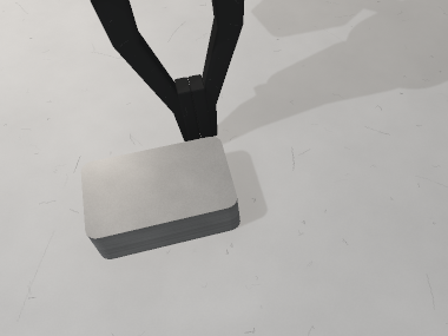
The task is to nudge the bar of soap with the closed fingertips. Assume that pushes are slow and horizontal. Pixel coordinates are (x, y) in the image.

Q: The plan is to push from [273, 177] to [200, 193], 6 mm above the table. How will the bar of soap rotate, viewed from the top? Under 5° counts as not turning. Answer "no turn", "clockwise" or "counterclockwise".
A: no turn
